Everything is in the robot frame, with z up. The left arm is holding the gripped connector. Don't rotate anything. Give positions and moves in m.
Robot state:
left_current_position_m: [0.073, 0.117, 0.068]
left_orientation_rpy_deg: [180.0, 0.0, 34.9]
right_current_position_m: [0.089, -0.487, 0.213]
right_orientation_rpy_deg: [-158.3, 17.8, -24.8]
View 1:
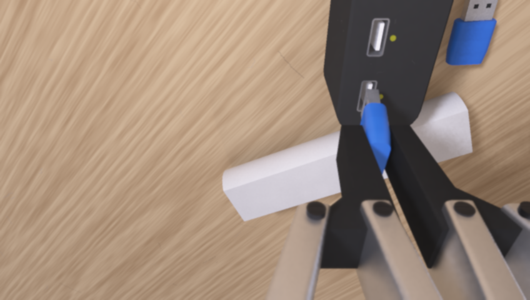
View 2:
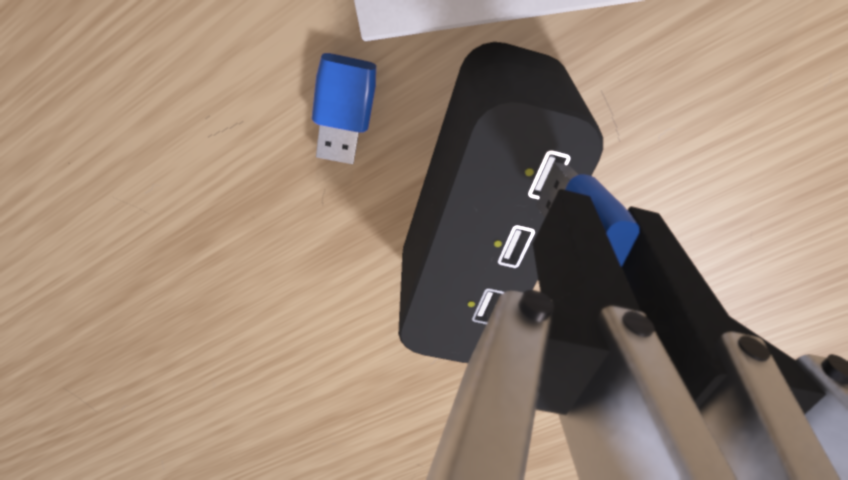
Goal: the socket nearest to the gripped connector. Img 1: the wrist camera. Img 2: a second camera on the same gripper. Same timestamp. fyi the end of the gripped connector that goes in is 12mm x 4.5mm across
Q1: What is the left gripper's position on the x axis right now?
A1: 0.073

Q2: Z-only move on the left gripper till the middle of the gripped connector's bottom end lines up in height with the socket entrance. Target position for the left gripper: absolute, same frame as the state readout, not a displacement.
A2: [0.073, 0.117, 0.064]
